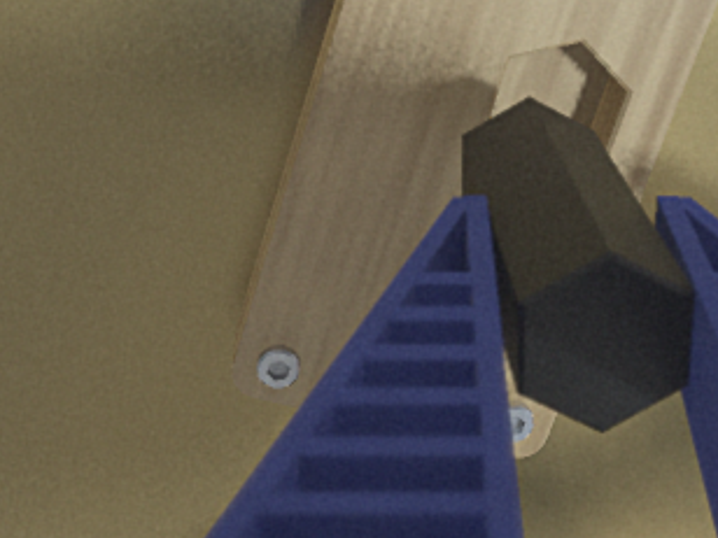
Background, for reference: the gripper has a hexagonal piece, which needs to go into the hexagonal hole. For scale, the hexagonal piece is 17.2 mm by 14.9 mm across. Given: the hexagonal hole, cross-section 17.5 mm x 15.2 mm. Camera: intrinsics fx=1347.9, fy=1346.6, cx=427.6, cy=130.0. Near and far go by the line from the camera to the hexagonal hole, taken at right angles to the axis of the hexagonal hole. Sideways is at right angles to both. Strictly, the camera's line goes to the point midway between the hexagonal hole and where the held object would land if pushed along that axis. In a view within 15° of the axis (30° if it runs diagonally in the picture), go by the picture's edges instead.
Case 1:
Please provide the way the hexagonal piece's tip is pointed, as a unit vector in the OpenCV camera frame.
[-0.09, -0.33, 0.94]
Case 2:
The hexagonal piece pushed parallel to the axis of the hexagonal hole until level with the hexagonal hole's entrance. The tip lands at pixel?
x=510, y=131
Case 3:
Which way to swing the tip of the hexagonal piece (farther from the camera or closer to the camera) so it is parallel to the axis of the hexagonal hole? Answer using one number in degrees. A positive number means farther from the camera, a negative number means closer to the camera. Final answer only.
0
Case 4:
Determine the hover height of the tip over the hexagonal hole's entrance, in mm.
12
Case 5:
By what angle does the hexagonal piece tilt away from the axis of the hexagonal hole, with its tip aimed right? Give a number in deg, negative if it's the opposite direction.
0
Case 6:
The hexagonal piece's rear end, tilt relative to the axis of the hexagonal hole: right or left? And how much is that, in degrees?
0 degrees
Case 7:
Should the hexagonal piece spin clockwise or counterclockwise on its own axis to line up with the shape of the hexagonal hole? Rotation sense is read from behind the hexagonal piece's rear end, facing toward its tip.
Clockwise
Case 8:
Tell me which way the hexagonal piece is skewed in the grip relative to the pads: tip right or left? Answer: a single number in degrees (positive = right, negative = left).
-5
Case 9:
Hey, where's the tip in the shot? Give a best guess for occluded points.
x=526, y=167
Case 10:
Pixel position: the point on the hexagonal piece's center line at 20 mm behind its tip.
x=558, y=239
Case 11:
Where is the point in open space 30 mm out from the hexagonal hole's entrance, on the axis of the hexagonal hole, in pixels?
x=612, y=204
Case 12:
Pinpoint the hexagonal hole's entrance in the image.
x=557, y=110
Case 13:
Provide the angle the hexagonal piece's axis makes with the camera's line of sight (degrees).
23
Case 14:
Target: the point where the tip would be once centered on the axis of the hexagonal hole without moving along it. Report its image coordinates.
x=577, y=144
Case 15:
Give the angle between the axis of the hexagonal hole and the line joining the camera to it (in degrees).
21
